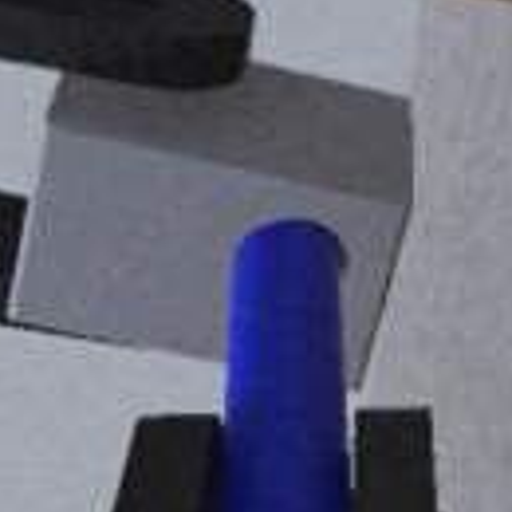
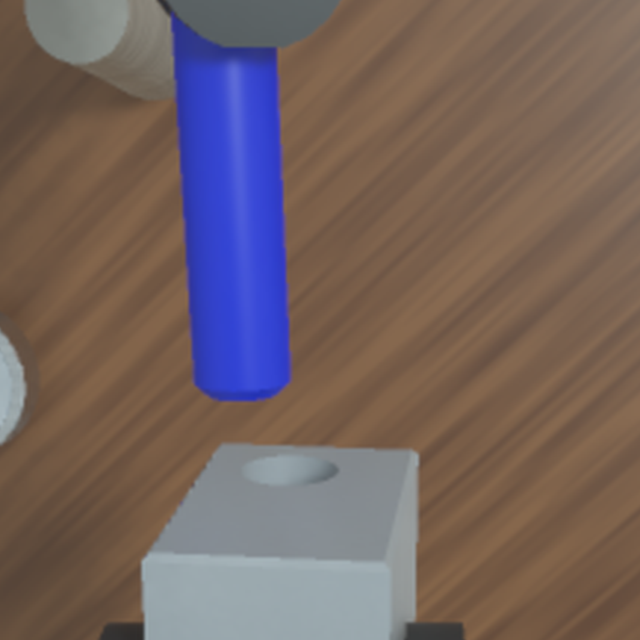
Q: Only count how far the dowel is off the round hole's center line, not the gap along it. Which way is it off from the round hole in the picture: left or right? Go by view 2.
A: Left
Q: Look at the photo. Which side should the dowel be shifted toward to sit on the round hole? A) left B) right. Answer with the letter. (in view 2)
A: B
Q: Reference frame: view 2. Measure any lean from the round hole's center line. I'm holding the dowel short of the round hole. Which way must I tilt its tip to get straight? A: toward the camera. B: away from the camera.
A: B
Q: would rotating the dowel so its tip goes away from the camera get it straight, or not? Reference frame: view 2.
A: yes
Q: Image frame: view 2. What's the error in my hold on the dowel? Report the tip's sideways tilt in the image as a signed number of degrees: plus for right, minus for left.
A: 2°
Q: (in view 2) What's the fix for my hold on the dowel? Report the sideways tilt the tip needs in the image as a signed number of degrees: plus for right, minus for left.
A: -2°
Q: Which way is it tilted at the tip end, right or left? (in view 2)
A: right
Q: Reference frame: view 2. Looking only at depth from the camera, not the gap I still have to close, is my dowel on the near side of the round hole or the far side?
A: It's on the near side.
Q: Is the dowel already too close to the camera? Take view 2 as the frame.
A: Yes
